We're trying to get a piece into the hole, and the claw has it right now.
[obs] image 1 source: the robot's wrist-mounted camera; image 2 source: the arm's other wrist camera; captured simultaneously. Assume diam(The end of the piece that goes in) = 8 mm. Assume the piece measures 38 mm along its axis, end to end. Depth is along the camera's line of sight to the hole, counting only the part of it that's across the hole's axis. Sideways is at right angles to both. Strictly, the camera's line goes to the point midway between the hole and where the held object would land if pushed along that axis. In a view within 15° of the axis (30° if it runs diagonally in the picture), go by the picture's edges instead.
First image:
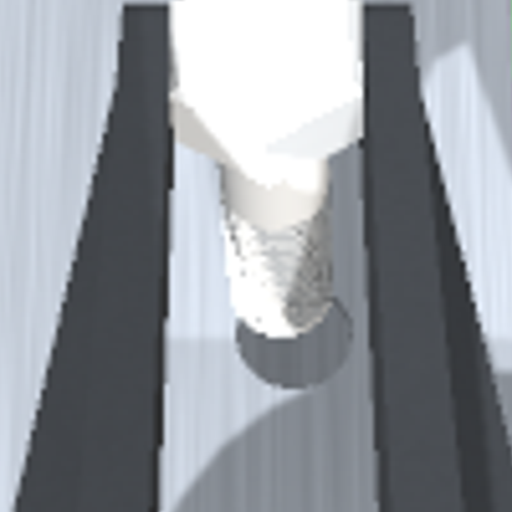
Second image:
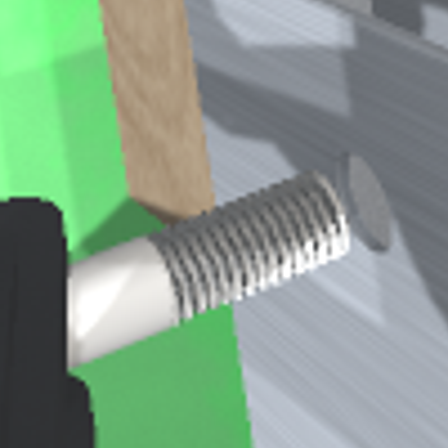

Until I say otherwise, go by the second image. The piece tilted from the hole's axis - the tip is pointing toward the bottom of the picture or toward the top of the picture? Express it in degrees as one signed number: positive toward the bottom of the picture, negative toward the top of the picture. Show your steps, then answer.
Tip at (327, 211)
20 mm back along its center line: (139, 287)
If it were straight, that would be at (142, 283)
The difference has a component of 2.6 px toward the bottom of the picture
At about 12.5 px/mm, that's 2.6 / 12.5 = 0.2 mm
Its back end leans asin(0.2 / 20) = 1° that way, so its tip points toward the top of the picture
=> -1
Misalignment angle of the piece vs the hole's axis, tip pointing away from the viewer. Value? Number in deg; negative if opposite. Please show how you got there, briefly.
If it were straight, the piece would be seen about 64° from end-on
It's seen about 67° from end-on
Its back end leans 67 - 64 = 3° away from the viewer, so its tip points toward the viewer
=> -3
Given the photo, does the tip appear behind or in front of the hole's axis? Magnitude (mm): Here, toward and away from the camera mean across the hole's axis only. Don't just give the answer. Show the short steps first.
The second image: tip at (327, 211), hole at (363, 202)
The first image: tip at (282, 292), hole at (294, 334)
Let g be the gap along the axis, d the offset away from the second image's camera, and s the offset downward in the second image
s ≈ -0.4 mm
In the second image it looks 3.5 mm out along the axis: 0.89 g + 0.46 d = 3.5
In the first image it looks 3.2 mm out along the axis: 0.37 g + 0.8 d - 0.48 s = 3.2
Solving: g = 2.6 mm, d = 2.6 mm
=> 2.6 mm behind
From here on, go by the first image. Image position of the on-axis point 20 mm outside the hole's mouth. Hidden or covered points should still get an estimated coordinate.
(297, 228)
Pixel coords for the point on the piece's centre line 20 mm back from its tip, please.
(274, 169)
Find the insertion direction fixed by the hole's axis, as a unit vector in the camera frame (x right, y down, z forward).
[0.00, 0.47, 0.88]
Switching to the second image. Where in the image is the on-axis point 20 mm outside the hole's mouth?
(178, 274)
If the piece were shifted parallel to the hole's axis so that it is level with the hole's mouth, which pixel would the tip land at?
(350, 203)
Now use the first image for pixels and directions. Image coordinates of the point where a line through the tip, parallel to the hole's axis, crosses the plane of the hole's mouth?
(281, 304)
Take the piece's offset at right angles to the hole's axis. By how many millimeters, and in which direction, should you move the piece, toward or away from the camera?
2.4 mm toward the camera
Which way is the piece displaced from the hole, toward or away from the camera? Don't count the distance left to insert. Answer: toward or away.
away
